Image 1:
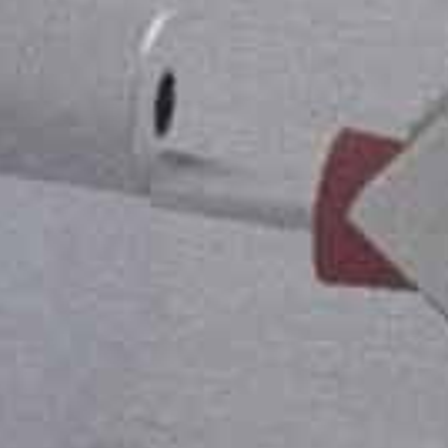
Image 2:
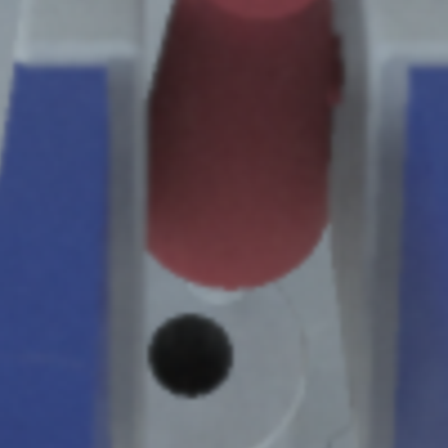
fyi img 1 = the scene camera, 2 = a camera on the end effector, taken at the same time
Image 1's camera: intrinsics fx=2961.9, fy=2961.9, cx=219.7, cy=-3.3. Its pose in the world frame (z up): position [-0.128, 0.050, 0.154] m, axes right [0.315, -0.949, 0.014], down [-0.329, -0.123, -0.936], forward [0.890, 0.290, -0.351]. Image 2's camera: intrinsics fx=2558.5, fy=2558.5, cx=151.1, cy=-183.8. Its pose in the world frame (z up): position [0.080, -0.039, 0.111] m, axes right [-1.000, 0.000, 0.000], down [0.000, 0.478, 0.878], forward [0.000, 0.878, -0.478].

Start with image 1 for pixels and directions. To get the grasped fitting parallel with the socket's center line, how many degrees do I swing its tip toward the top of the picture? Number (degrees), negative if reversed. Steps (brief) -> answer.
Tip at [158, 178]
10 mm back along its center line: [277, 196]
If it were straight, that would be at [278, 196]
The difference has a component of 0.7 px toward the bottom of the picture
At about 12.73 px/mm, that's 0.7 / 12.73 = 0.1 mm
Its tail end leans asin(0.1 / 10) = 1° that way, so its tip points toward the top of the picture
=> -1

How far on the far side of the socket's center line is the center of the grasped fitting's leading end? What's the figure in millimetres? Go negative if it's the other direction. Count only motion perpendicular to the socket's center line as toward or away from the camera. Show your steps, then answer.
Image 1: tip at [158, 178], socket at [164, 103]
Image 2: tip at [218, 269], socket at [190, 355]
Let g be the gap along the axis, d the offset away from image 1's camera, and s the offset downward in image 1
s ≈ 5.9 mm
In image 1 it looks 0.4 mm out along the axis: 0.95 g + 0.3 d = 0.4
In image 2 it looks 1.6 mm across the axis (right is positive): -0.93 d + 0.37 s = 1.6
Solving: g = 0.2 mm, d = 0.6 mm
=> +0.6

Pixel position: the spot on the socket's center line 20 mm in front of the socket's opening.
[407, 138]

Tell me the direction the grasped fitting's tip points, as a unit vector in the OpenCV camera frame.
[-0.94, -0.13, 0.31]

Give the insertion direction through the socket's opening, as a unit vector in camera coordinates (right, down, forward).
[-0.95, -0.12, 0.29]

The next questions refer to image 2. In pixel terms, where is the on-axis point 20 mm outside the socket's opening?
[195, 252]

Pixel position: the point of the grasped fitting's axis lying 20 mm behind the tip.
[233, 159]

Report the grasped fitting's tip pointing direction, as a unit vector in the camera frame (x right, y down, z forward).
[-0.02, 0.48, 0.88]

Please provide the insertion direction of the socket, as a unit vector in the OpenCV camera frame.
[0.00, 0.48, 0.88]

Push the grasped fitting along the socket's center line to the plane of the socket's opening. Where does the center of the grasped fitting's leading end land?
[218, 270]

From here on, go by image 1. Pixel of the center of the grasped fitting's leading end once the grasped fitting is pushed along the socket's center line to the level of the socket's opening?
[156, 177]

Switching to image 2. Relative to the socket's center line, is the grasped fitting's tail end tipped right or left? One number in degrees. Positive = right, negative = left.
+1

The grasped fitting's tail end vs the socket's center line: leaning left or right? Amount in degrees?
1 deg right
